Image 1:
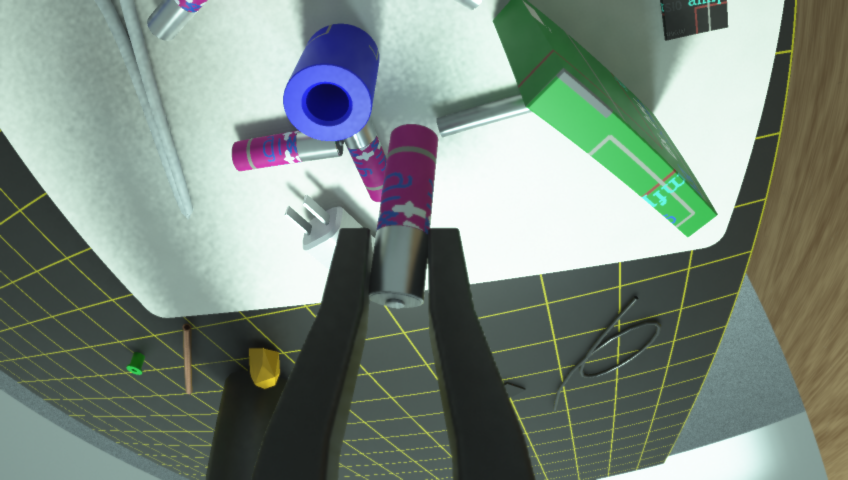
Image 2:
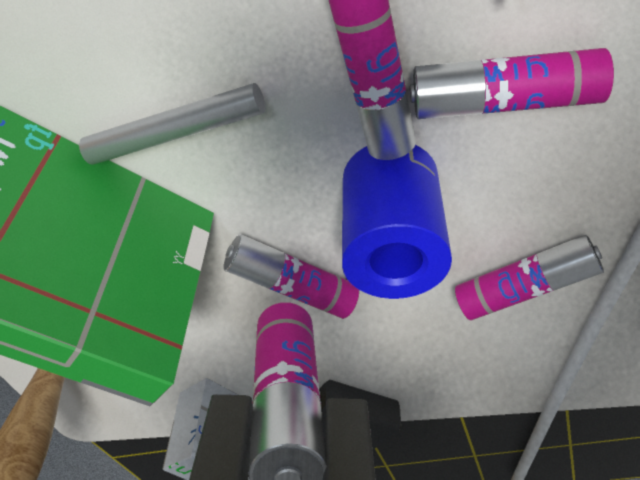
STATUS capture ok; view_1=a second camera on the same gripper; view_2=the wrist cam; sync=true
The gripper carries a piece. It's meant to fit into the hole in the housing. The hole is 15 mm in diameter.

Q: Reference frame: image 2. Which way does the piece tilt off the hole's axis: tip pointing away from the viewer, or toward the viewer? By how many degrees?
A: Away, 20°
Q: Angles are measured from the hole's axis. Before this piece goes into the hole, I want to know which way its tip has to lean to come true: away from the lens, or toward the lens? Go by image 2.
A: Toward the lens
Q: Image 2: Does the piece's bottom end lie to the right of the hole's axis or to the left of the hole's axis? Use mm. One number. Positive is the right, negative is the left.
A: -29.9
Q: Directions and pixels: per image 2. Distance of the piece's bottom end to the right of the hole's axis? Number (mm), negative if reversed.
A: -29.9
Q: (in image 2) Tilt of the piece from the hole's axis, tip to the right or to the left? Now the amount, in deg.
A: Left, 6°
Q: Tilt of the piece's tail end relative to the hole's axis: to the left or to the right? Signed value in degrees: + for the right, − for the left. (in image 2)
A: 6
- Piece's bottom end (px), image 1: [414, 137]
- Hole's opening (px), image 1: [326, 104]
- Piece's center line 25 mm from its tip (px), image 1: [405, 212]
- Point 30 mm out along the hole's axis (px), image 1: [311, 156]
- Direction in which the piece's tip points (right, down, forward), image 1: [0.09, -0.92, 0.39]
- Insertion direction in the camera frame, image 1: [-0.01, -0.73, 0.69]
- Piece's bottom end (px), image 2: [284, 325]
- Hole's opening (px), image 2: [396, 264]
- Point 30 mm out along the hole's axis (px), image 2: [403, 354]
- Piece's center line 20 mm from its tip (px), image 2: [285, 373]
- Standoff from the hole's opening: 21.8 mm
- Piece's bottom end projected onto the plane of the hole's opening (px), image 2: [290, 263]
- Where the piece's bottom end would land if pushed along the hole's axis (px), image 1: [414, 101]
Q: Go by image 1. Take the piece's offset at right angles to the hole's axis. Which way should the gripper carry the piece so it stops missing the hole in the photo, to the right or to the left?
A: It should carry it to the left.
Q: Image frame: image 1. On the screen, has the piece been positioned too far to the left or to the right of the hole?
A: It has been positioned too far to the right.
